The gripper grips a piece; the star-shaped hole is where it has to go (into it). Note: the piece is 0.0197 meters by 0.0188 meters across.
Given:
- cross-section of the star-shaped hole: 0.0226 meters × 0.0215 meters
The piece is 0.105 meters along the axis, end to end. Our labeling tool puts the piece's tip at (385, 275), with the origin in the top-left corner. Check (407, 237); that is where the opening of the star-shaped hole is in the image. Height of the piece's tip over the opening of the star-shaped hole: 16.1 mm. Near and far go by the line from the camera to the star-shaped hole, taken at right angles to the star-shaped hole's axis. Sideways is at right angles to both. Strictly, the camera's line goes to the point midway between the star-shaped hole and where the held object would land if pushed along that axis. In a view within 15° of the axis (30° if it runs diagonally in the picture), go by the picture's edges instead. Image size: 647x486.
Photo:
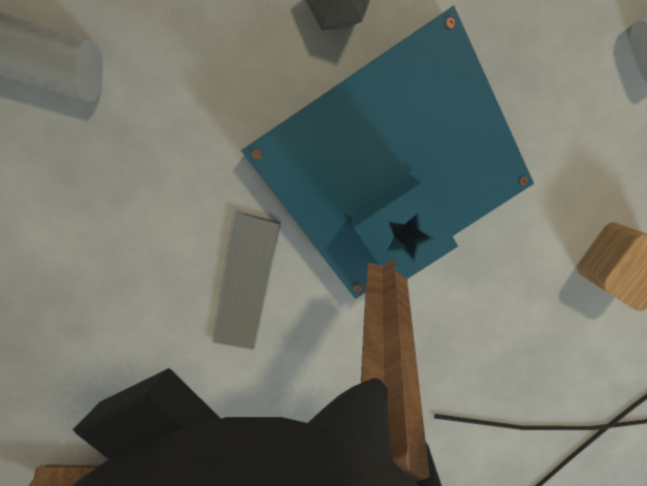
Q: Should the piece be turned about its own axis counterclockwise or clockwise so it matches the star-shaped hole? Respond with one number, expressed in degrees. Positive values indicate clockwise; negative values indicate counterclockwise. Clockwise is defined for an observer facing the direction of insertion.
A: -3

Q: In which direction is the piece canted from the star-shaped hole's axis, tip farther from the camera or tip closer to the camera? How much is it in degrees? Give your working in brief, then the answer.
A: Tip at (385, 275)
50 mm back along its center line: (386, 343)
If it were straight, that would be at (399, 323)
The difference has a component of 14.6 px farther from the camera
At about 2.46 px/mm, that's 14.6 / 2.46 = 5.9 mm
Its tail end leans asin(5.9 / 50) = 7° that way, so its tip points closer to the camera
Answer: closer, 7°

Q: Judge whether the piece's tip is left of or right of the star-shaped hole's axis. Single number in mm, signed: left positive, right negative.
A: 17.1

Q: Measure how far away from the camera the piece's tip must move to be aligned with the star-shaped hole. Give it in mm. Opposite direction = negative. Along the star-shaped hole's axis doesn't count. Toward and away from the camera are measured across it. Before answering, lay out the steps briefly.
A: Tip at (385, 275), star-shaped hole at (407, 237)
Gap along the axis ≈ 16.1 mm
Pushed straight in, it lands at (381, 264)
Its miss has a component of 15.1 px farther from the camera
Scale that way ≈ 1.94 px/mm
Offset = 15.1 / 1.94 = 7.8 mm
Answer: -7.8

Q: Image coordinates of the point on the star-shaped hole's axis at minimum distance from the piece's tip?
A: (412, 246)

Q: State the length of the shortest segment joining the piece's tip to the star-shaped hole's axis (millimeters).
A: 18.8 mm
